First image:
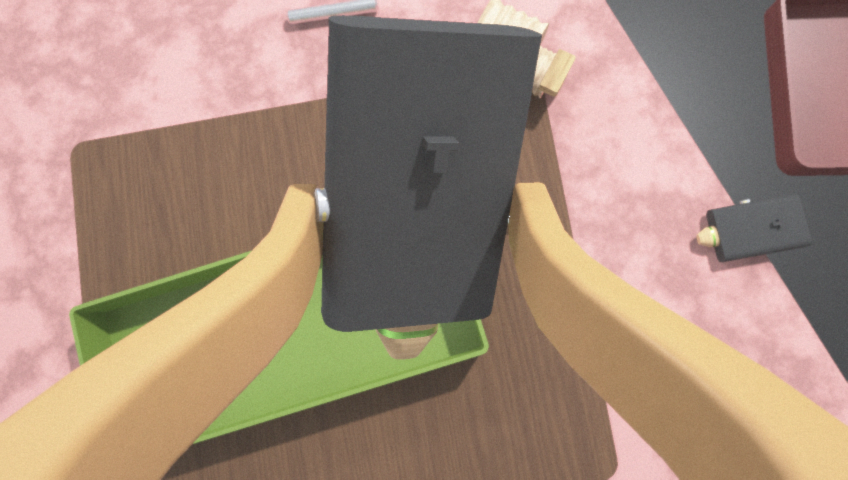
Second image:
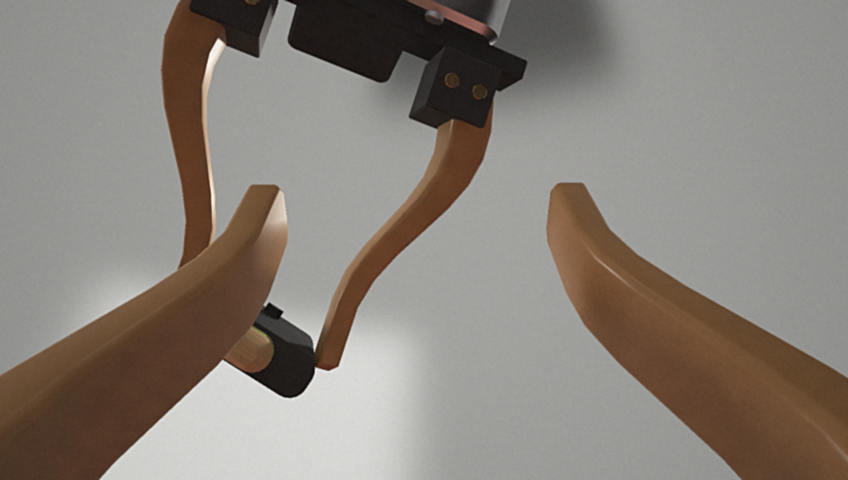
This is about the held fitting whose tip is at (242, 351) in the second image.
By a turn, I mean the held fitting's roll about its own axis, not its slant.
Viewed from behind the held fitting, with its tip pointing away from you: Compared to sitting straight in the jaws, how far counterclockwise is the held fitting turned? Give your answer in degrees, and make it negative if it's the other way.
16
